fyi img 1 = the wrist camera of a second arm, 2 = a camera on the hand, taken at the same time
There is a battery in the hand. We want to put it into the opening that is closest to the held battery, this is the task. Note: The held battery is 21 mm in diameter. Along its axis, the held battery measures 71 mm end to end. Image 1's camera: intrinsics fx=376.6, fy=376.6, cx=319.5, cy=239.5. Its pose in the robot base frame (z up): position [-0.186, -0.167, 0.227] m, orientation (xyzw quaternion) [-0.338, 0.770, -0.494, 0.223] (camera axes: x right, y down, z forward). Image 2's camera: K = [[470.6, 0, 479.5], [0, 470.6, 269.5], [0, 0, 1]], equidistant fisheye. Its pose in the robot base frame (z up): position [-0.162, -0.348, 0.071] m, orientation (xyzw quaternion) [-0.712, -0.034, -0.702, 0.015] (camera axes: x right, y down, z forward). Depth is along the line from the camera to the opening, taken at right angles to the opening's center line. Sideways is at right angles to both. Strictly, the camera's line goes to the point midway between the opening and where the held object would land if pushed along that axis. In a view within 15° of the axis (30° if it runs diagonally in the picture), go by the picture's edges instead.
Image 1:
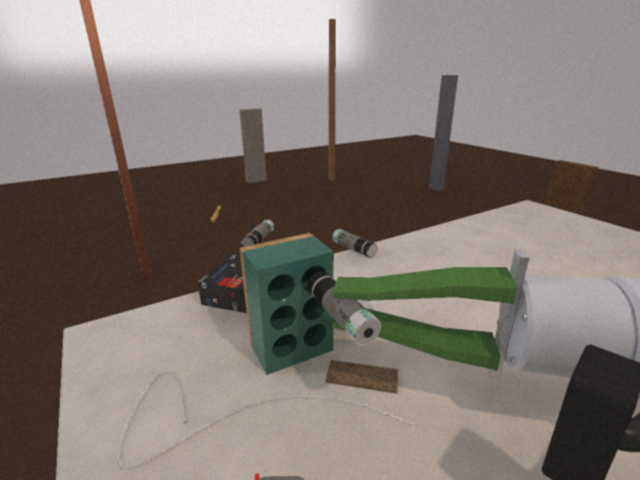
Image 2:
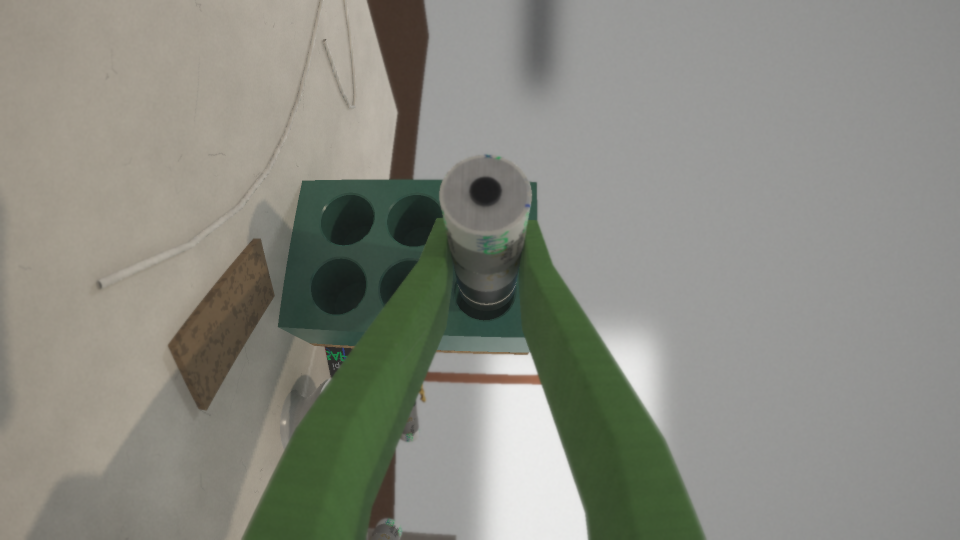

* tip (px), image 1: (318, 282)
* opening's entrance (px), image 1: (314, 279)
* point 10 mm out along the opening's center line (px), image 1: (320, 284)
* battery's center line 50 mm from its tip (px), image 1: (351, 315)
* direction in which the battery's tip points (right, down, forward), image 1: [-0.46, -0.37, 0.80]
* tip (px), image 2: (486, 283)
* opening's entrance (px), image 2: (484, 290)
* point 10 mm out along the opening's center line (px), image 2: (484, 282)
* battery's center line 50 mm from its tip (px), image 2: (486, 228)
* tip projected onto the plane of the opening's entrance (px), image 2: (486, 289)
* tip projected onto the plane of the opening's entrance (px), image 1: (314, 278)
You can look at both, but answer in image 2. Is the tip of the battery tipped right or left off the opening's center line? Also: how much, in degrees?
right, 1°
